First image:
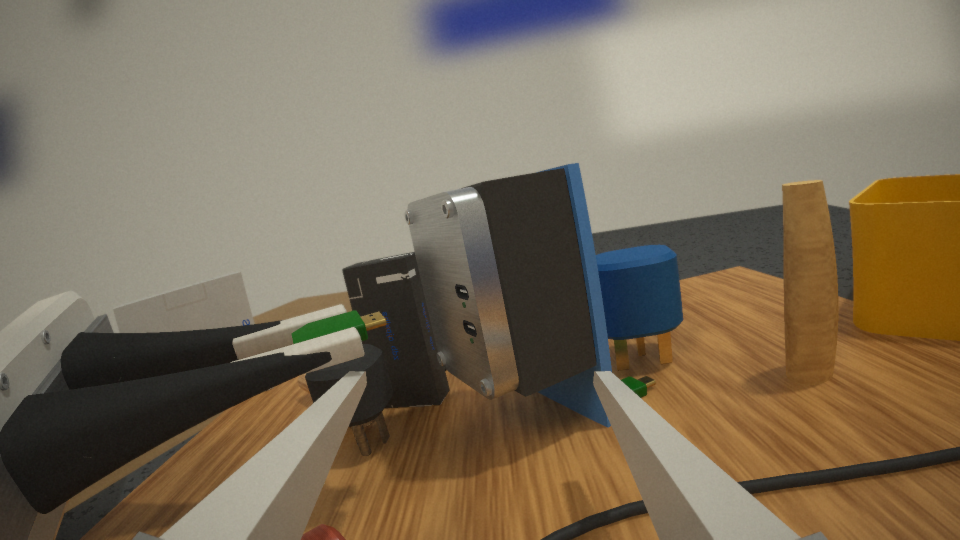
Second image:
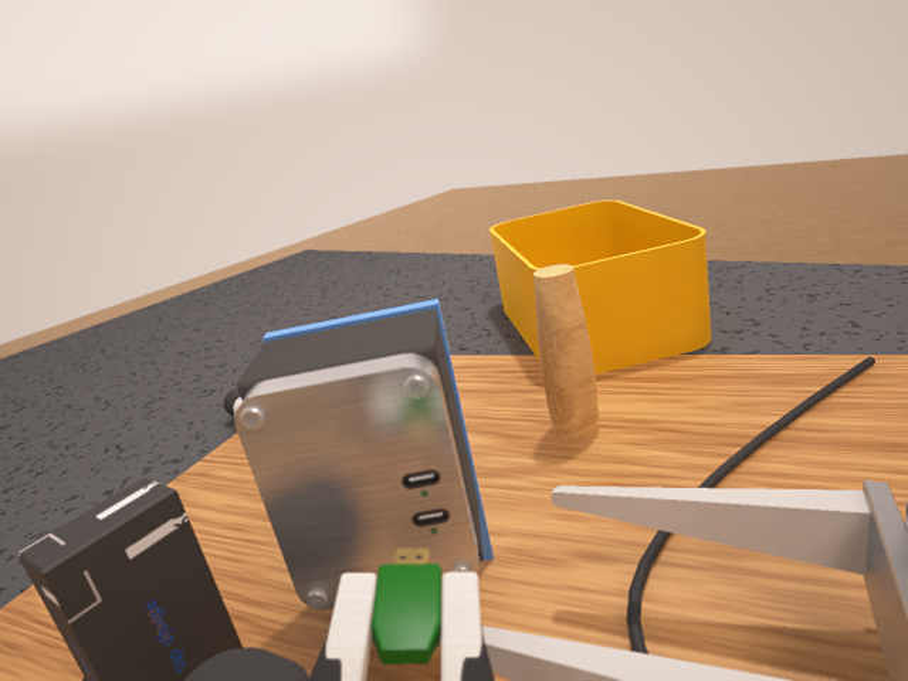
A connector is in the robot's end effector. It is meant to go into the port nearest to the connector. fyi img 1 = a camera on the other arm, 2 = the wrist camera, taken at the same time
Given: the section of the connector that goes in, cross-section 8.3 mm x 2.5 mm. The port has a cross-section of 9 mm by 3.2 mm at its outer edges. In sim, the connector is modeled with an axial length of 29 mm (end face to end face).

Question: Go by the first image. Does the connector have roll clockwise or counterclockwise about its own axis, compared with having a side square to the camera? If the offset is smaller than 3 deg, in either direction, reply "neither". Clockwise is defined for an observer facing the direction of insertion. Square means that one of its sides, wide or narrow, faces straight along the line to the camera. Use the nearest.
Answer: Clockwise
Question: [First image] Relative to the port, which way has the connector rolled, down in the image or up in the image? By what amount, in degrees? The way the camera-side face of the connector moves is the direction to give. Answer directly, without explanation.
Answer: Down, 11 deg
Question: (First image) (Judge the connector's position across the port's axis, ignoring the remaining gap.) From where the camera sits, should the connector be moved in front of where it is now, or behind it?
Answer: in front
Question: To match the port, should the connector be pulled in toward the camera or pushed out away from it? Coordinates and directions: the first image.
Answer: Pulled in
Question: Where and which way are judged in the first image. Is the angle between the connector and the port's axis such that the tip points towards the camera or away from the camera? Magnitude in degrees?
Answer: 0 deg
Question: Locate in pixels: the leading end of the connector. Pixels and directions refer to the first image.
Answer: (383, 318)
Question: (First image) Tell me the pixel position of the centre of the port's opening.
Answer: (461, 292)
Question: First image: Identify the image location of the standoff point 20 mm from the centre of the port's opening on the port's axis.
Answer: (404, 308)
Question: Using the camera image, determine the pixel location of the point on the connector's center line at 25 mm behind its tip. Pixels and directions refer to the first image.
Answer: (306, 339)
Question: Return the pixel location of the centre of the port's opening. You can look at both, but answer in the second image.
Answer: (421, 479)
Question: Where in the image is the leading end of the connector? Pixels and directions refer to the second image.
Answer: (411, 552)
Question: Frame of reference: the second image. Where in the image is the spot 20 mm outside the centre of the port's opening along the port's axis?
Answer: (418, 526)
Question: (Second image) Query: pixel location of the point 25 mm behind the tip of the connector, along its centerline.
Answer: (406, 639)
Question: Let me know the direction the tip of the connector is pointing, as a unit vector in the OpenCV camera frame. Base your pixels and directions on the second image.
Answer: [-0.02, -0.35, 0.94]
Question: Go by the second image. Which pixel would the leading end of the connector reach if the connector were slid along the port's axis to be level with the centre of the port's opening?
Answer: (415, 484)
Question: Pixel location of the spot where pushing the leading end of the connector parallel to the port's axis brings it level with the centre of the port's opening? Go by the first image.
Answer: (460, 295)
